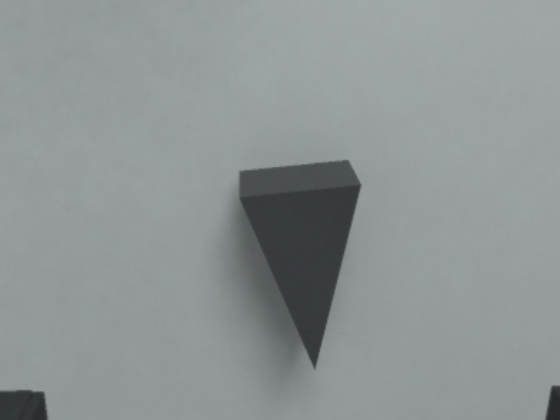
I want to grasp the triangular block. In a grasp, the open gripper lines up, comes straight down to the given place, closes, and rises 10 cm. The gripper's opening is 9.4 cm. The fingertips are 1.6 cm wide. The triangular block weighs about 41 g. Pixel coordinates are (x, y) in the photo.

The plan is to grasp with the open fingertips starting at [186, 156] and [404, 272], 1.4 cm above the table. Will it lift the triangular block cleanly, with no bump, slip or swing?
Yes.
